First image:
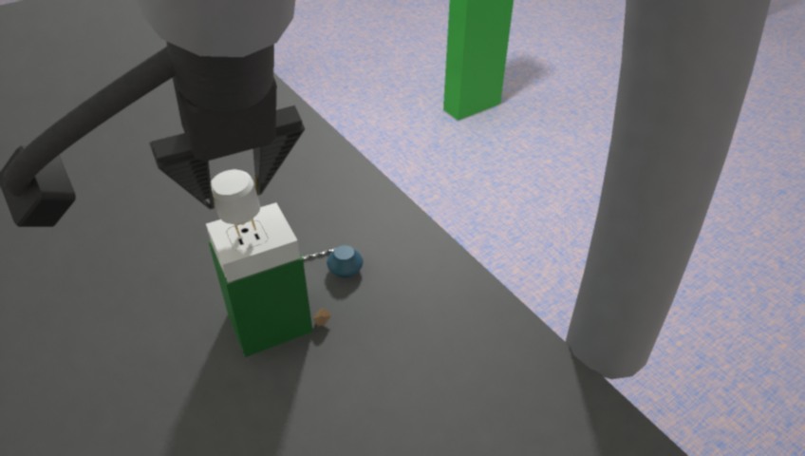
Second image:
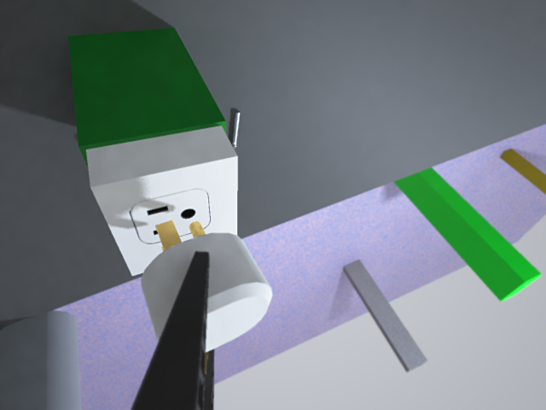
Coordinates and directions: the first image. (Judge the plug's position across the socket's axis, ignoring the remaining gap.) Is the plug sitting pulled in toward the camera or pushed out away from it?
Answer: Pushed out away from the camera, 1 mm.
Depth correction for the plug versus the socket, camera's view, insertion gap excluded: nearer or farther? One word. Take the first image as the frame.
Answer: nearer
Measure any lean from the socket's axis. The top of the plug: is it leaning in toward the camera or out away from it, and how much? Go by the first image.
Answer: Out away from the camera, 4 degrees
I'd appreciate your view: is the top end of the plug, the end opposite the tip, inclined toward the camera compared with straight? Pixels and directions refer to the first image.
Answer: No
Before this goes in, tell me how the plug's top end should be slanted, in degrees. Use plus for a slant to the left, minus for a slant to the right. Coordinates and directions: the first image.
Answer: -5°
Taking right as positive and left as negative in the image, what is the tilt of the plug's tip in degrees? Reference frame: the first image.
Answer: 5°
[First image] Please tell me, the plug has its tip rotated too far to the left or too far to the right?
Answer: Too far to the right.
